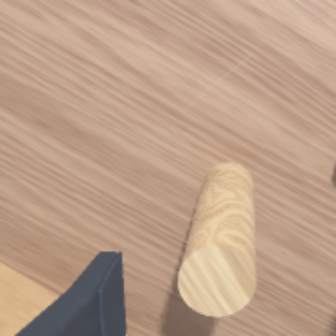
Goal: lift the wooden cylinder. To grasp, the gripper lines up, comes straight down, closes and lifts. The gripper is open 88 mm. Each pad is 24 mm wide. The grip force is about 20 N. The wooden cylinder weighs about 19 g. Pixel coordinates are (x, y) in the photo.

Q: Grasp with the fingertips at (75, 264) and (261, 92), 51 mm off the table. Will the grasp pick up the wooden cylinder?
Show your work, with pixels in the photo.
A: Way in: clear.
Between the pads: nothing. They close 5 mm to the side of it.
Answer: No
